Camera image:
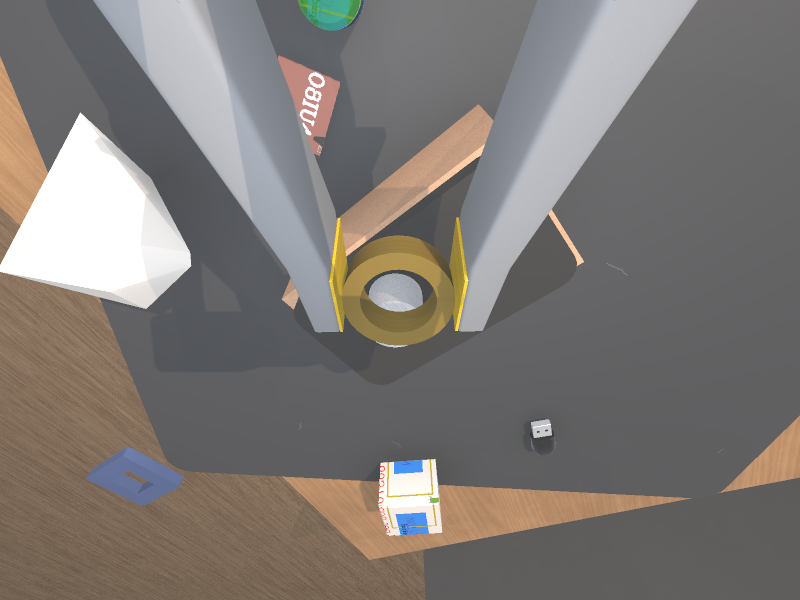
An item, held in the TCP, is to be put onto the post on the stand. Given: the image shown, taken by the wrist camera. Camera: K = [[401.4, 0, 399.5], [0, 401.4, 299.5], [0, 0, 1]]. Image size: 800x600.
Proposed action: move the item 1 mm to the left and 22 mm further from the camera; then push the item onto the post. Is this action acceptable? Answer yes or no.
Yes. It's already straight, so go ahead.

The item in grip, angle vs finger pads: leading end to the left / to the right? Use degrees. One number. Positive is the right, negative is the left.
1

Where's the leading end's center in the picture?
(399, 282)

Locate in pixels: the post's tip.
(395, 325)

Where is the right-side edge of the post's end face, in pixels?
(424, 325)

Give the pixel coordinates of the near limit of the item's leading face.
(399, 235)

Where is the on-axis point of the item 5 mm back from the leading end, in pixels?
(398, 292)

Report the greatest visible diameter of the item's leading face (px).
105

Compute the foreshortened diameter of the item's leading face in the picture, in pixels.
89

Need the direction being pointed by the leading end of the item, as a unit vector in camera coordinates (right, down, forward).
[0.01, -0.57, 0.82]

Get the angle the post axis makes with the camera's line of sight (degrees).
39

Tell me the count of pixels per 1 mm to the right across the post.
3.0

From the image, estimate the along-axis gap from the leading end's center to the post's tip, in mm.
8

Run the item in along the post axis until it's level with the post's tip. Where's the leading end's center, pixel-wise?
(399, 269)
